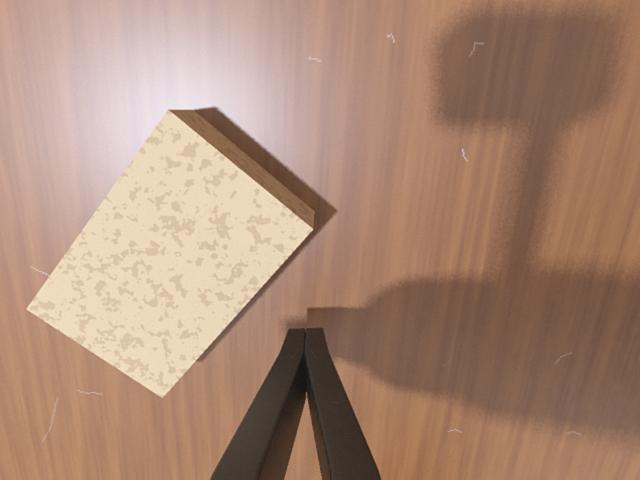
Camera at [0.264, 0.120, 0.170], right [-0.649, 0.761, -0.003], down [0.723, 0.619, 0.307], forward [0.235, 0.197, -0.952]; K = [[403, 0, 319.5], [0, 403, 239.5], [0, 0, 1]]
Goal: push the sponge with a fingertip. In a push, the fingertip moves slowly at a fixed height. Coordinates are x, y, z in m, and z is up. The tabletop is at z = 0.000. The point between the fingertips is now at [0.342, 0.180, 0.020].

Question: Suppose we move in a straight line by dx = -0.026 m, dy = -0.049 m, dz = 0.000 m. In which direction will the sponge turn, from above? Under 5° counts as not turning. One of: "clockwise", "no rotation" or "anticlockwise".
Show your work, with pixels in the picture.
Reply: The push goes from [306, 351] to [254, 236].
In the picture, it goes mostly up.
The center of mass is at [177, 257]. Projected to the push's height, it's at [172, 263].
The push's line passes right of the center of mass.
Pushing up, right of the center of mass, turns it counterclockwise.
Answer: anticlockwise

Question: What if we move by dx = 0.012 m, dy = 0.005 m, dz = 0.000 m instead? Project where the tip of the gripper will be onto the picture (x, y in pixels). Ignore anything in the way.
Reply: [298, 375]

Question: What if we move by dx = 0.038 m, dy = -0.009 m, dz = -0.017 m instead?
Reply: [244, 372]

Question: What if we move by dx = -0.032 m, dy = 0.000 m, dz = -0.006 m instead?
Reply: [354, 293]

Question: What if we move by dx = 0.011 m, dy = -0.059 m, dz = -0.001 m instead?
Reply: [177, 286]
